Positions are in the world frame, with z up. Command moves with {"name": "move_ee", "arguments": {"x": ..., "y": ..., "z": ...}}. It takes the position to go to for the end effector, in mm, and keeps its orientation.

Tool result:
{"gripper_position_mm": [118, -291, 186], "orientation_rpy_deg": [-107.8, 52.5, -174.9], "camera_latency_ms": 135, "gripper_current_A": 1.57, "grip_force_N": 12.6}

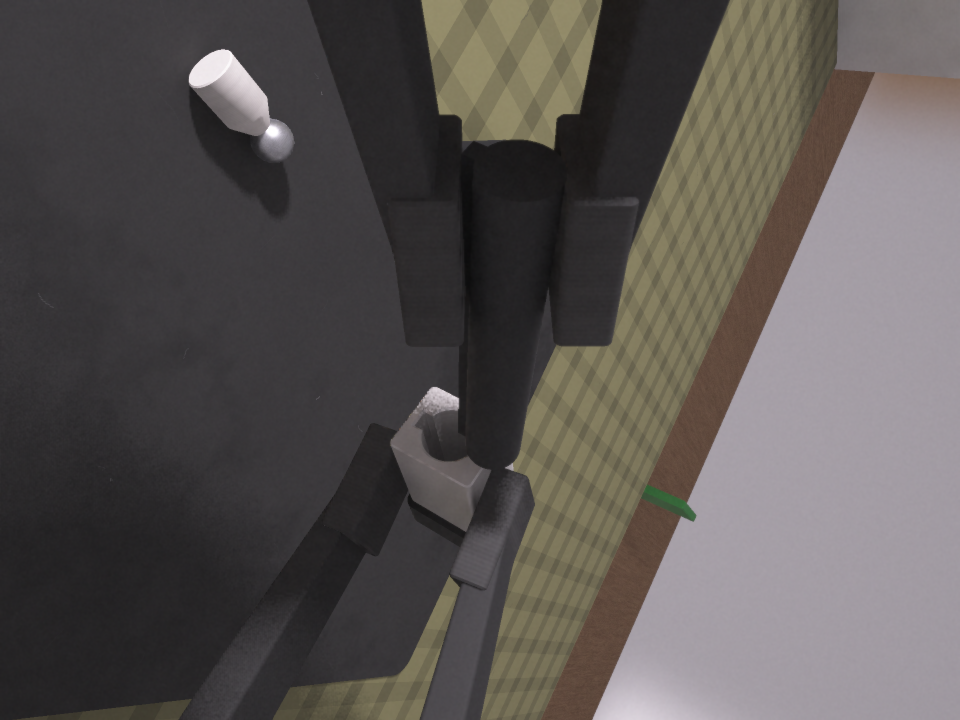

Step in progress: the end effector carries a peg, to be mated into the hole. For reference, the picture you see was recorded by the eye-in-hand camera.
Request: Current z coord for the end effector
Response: 186
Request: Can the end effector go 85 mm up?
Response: {"name": "move_ee", "arguments": {"x": 118, "y": -291, "z": 271}}
